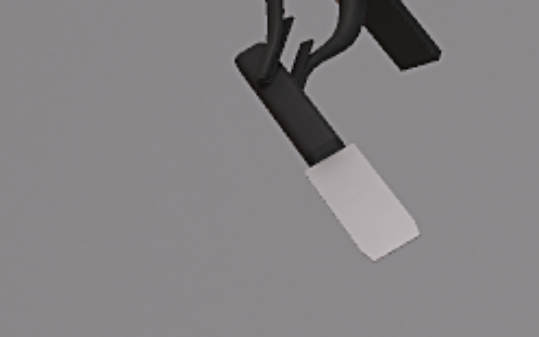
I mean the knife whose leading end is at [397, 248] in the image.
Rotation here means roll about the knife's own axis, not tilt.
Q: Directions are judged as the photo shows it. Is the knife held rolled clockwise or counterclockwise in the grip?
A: clockwise
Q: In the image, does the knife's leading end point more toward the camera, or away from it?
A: toward
